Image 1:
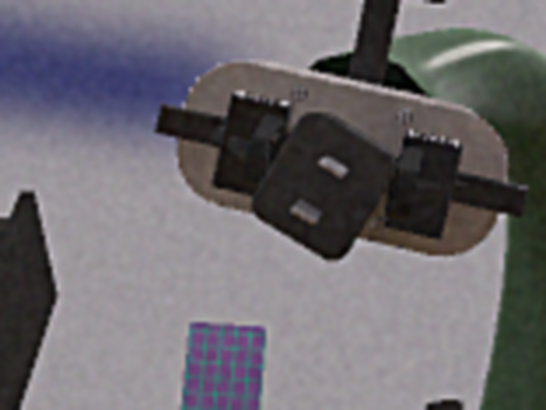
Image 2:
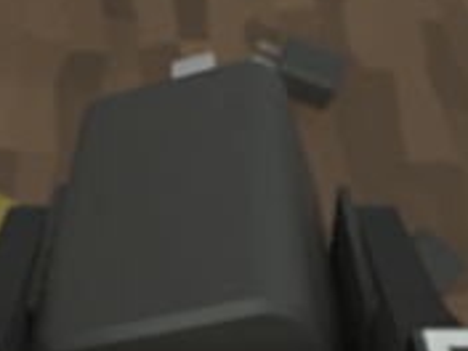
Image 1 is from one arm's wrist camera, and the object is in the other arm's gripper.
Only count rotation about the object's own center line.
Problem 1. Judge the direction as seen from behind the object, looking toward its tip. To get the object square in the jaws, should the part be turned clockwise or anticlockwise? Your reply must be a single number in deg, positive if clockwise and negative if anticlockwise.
18
